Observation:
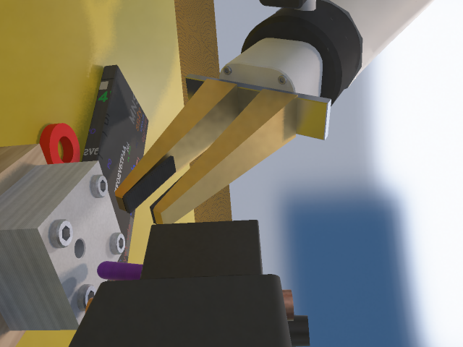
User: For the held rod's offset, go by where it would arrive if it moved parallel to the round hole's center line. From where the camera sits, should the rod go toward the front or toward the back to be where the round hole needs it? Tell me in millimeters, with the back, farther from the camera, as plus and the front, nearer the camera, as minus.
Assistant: -4.2 mm
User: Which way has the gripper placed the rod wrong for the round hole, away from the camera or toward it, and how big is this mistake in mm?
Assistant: Away from the camera, 4.2 mm.
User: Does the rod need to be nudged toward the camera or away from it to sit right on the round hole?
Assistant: Toward it
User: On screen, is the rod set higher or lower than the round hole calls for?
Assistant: lower
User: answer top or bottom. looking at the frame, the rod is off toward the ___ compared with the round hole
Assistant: bottom
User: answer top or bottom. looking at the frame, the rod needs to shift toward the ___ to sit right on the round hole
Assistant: top
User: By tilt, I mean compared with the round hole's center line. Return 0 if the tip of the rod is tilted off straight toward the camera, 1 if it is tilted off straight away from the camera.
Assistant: 1
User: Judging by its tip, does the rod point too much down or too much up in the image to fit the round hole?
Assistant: up
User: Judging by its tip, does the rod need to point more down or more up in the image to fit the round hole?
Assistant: down
